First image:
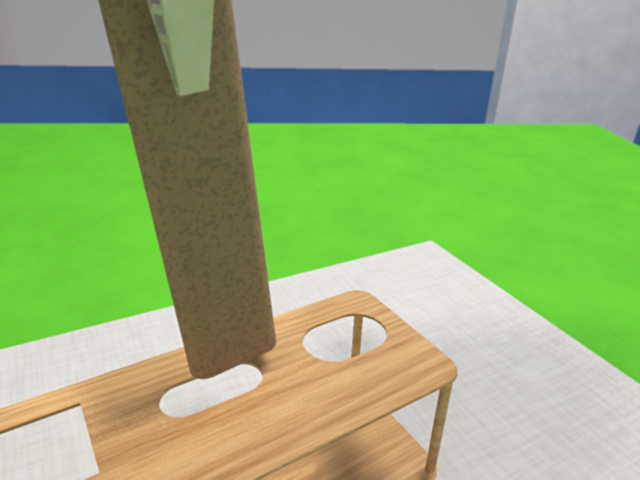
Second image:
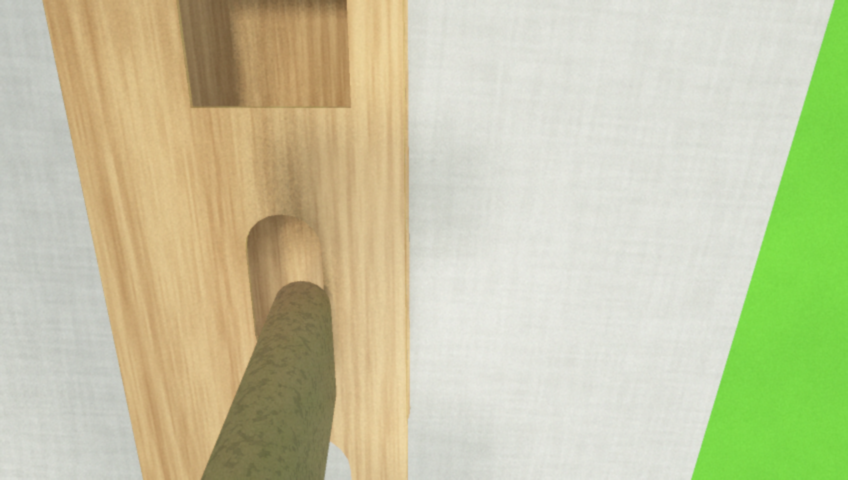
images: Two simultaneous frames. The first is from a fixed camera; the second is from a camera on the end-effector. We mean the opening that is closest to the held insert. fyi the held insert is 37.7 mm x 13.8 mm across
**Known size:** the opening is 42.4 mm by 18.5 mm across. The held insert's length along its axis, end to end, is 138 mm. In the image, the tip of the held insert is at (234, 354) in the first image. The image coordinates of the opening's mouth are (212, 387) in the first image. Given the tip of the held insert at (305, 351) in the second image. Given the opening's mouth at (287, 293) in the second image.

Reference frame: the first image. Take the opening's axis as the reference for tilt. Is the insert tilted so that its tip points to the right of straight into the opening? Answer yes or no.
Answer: yes
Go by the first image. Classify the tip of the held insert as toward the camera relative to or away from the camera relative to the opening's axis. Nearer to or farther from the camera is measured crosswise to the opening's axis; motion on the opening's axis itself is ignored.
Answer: away
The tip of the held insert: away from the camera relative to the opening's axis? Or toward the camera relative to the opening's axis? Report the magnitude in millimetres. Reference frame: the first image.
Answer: 8.8 mm away
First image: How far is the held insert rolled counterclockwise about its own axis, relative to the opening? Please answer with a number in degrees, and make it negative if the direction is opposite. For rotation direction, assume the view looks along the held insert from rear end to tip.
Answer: +1
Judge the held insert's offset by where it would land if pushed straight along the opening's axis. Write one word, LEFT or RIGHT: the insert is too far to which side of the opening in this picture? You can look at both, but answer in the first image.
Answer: RIGHT
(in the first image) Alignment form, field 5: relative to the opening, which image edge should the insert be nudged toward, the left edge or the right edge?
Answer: Left edge
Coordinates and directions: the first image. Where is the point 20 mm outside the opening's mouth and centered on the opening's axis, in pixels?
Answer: (208, 348)
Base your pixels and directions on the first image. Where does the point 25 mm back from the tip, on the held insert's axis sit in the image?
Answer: (225, 305)
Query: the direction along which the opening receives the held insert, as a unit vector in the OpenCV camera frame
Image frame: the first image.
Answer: [-0.03, 0.88, 0.48]
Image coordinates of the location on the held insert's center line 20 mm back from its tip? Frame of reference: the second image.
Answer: (294, 394)
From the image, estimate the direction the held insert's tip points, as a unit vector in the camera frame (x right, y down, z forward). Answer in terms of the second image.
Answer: [-0.05, -0.32, 0.95]
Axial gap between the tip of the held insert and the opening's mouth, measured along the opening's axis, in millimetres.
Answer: 7.9 mm
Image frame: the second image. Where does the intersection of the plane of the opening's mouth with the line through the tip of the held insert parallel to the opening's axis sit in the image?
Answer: (310, 334)
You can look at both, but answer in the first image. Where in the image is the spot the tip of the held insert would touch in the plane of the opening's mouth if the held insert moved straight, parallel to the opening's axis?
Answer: (235, 369)
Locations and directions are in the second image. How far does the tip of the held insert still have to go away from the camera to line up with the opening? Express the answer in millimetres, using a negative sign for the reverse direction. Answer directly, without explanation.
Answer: -9.7
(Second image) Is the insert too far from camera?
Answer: Yes
